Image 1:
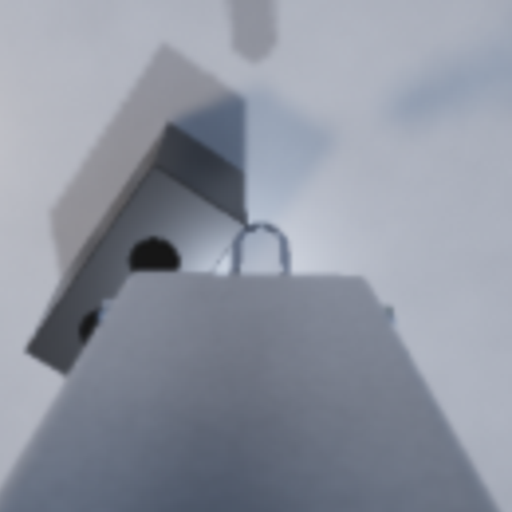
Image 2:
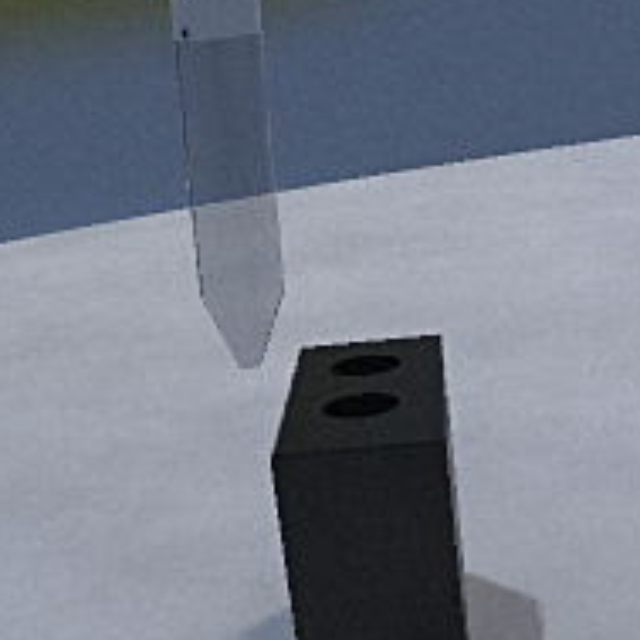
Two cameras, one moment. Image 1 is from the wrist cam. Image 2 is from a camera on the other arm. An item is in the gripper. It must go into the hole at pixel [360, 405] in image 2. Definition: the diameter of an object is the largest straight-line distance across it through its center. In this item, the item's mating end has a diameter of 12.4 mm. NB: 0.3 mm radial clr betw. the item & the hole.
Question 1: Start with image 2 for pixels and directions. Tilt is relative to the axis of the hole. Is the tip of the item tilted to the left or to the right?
The tip is tilted to the left.

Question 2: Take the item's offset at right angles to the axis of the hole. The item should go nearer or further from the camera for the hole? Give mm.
Further, 23.2 mm.

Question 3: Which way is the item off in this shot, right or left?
It's off to the left.
